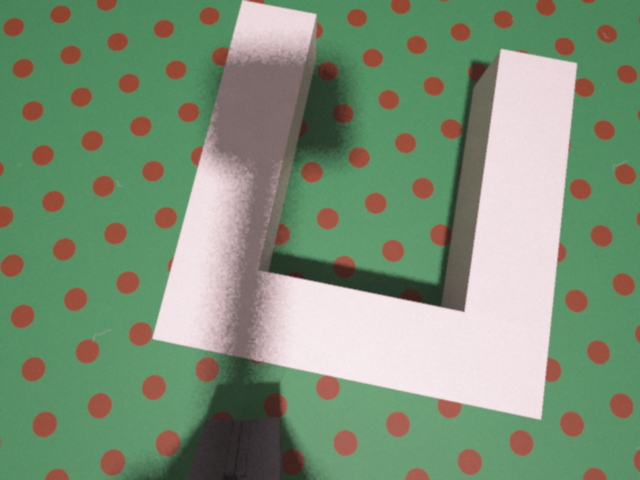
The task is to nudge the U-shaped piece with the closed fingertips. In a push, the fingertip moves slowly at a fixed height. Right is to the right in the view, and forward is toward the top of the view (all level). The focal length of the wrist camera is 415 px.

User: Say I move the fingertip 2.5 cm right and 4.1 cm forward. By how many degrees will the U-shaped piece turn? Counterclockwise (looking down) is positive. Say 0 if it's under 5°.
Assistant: 0

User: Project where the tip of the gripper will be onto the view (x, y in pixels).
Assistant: (331, 287)

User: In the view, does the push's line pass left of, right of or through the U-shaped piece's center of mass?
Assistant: Through it

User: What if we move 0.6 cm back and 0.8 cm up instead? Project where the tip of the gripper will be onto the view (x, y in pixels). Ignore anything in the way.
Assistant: (238, 463)

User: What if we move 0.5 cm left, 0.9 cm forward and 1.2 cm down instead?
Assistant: (234, 390)

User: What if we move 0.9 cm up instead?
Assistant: (239, 439)
